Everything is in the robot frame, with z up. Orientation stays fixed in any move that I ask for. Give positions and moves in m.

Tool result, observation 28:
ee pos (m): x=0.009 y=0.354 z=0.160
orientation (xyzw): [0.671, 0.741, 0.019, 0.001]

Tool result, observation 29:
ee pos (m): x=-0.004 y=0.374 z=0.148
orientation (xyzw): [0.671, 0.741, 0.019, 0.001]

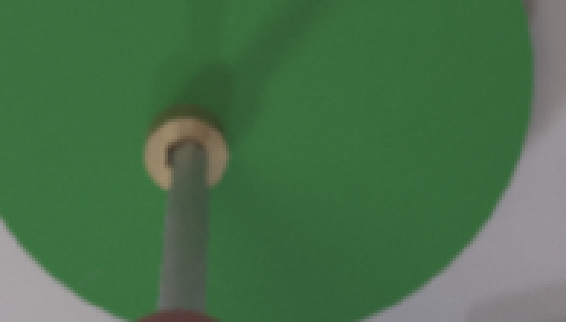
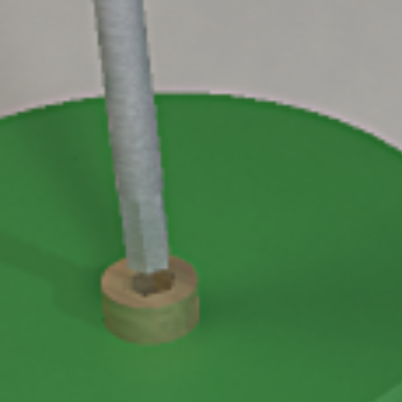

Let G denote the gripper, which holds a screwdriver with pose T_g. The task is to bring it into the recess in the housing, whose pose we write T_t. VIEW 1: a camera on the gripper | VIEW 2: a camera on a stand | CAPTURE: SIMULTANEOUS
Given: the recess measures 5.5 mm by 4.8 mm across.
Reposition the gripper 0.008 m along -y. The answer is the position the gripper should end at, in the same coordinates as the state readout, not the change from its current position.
x=-0.004 y=0.366 z=0.148
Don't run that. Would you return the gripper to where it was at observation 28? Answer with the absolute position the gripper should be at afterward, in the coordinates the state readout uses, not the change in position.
x=0.009 y=0.354 z=0.160
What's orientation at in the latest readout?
[0.671, 0.741, 0.019, 0.001]
